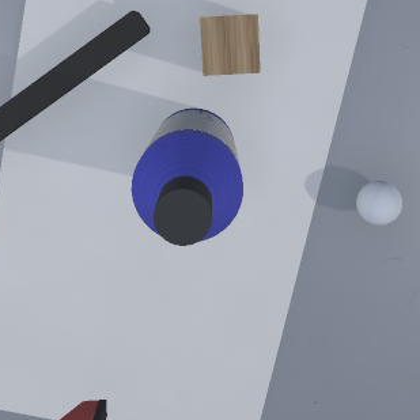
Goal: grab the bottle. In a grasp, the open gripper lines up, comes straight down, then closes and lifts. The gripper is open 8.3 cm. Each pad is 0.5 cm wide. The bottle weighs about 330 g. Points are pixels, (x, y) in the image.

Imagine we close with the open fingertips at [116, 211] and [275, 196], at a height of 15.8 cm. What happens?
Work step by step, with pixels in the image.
Way in: clear.
The fingers overlap it by 2.7 cm from their tips.
Width at the pads: 2.8 cm
Once gripped, the pads press on it head-on.
Weight: about 330 g
Center of mass: [190, 169], 0.1 cm horizontally from the middle of where it's gripped
The pads can hold that.
Answer: It's held firmly, and lifts cleanly.
